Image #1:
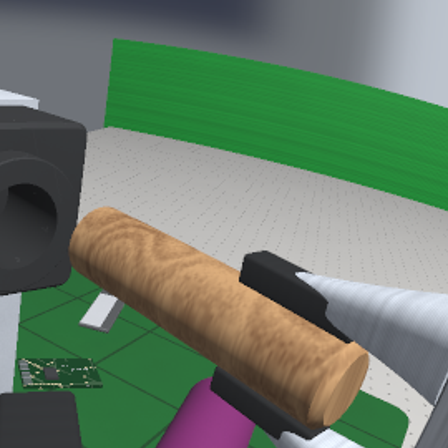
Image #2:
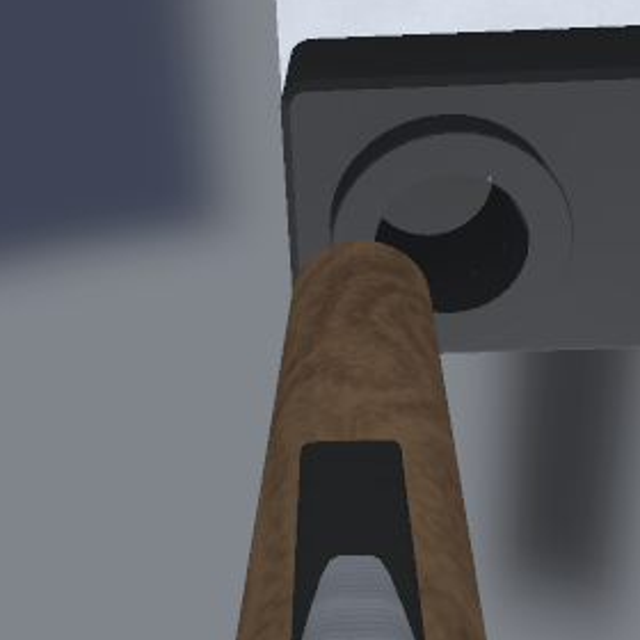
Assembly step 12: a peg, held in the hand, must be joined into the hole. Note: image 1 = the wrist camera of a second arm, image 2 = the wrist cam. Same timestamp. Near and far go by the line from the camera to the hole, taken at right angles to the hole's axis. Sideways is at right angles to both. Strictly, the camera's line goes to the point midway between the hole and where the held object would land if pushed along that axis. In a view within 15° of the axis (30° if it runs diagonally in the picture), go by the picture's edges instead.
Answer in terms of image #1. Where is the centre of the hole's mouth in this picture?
(18, 227)
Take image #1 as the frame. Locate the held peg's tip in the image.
(94, 239)
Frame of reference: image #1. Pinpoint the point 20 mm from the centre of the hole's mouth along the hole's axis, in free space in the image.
(61, 255)
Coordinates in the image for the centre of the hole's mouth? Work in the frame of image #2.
(451, 246)
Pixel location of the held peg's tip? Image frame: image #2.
(360, 295)
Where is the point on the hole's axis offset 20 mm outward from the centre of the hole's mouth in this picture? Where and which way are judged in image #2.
(474, 317)
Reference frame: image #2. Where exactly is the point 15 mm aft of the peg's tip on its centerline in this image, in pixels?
(360, 359)
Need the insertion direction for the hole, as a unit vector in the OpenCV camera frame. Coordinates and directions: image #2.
[0.01, -0.35, 0.94]
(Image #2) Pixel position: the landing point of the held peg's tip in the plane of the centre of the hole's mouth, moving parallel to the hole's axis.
(357, 249)
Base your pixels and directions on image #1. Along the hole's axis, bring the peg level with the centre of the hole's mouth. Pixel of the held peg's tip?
(65, 222)
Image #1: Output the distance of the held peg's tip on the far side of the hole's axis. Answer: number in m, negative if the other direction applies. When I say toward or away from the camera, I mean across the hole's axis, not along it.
0.0120
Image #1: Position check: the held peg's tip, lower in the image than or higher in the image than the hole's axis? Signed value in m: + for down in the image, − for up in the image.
-0.0076
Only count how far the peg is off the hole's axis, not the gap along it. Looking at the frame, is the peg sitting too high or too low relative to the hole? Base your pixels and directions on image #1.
Too high
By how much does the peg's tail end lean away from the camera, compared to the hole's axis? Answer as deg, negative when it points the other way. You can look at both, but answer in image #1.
2
